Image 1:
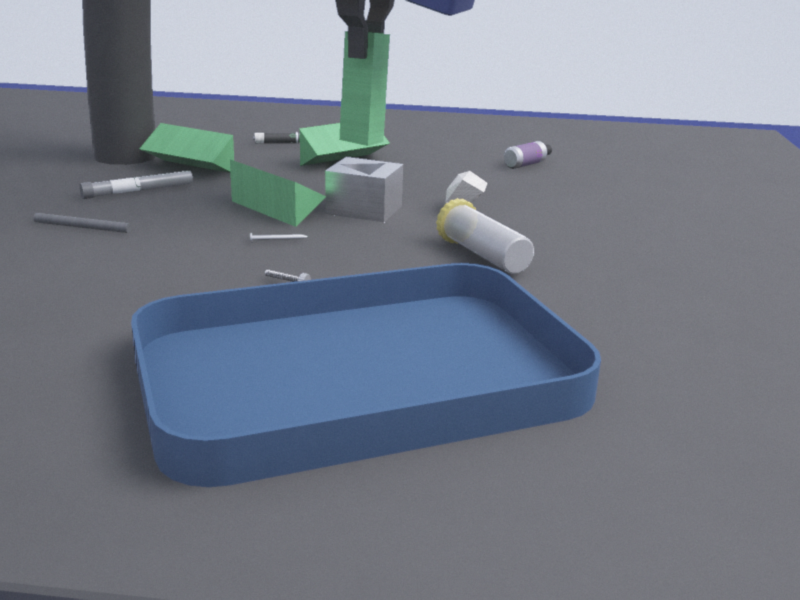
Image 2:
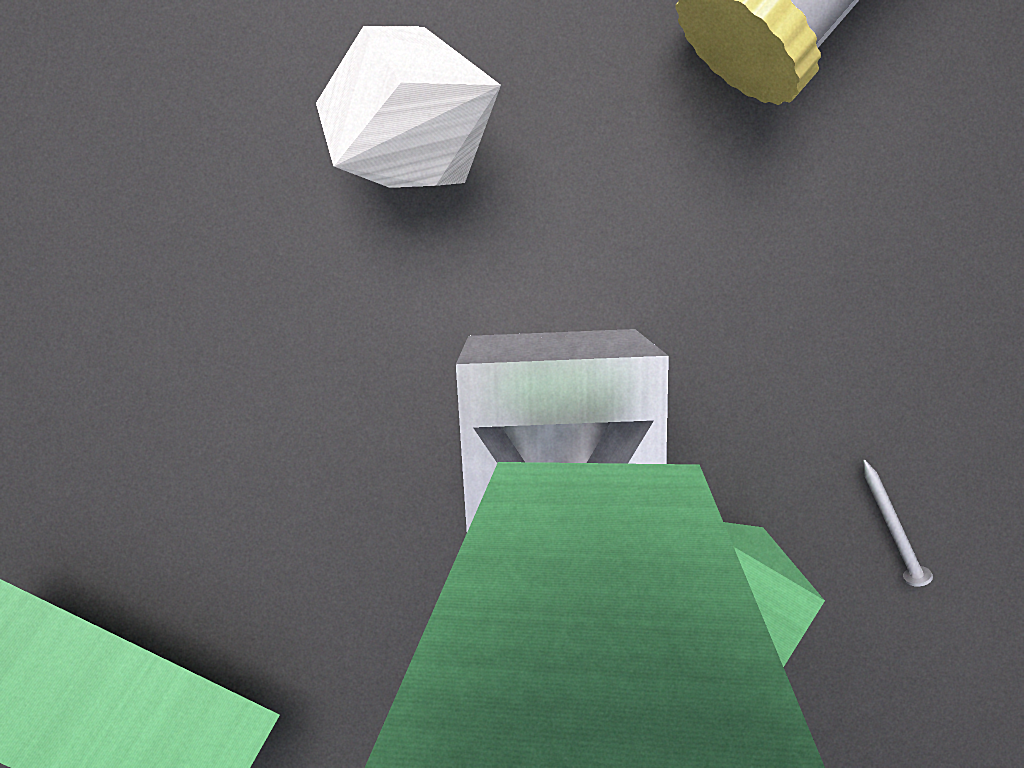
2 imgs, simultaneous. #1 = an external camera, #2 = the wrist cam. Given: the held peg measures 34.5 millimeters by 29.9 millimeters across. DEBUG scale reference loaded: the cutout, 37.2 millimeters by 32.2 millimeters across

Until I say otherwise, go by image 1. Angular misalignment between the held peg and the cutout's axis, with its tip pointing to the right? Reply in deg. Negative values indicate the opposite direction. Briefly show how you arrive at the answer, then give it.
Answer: Tip at [363, 142]
50 mm back along its center line: [367, 74]
If it were straight, that would be at [364, 75]
The difference has a component of 3.0 px to the right
At about 1.35 px/mm, that's 3.0 / 1.35 = 2.2 mm
Its tail end leans asin(2.2 / 50) = 3° that way, so its tip points to the left
Answer: -3
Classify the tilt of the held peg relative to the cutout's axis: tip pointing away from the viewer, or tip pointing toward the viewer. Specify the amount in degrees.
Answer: toward, 7 degrees
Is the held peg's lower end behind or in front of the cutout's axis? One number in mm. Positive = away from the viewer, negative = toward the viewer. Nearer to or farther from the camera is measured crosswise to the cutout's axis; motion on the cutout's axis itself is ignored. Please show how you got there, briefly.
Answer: Image 1: tip at [363, 142], cutout at [365, 167]
Image 2: tip at [596, 515], cutout at [564, 472]
Let g be the gap along the axis, d the offset away from image 1's camera, and s the offset to the right in image 1
s ≈ -1.4 mm
In image 1 it looks 18.5 mm out along the axis: 0.96 g + 0.27 d = 18.5
In image 2 it looks 4.0 mm across the axis (right is positive): -0.98 d - 0.19 s = 4.0
Solving: g = 20.3 mm, d = -3.8 mm
Answer: -3.8
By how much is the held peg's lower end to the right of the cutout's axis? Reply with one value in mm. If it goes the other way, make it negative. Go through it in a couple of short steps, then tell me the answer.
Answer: Tip at [363, 142], cutout at [365, 167]
Gap along the axis ≈ 20.3 mm
Pushed straight in, it lands at [363, 168]
Its miss has a component of 1.8 px to the left
Scale that way ≈ 1.3 px/mm
Offset = 1.8 / 1.3 = 1.4 mm
Answer: -1.4
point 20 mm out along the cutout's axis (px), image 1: [365, 141]
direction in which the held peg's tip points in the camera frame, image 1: [-0.07, 0.95, 0.29]
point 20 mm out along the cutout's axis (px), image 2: [573, 516]
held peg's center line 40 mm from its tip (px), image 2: [594, 676]
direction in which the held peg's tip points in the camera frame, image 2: [0.14, -0.25, 0.96]
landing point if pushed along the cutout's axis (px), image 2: [583, 472]
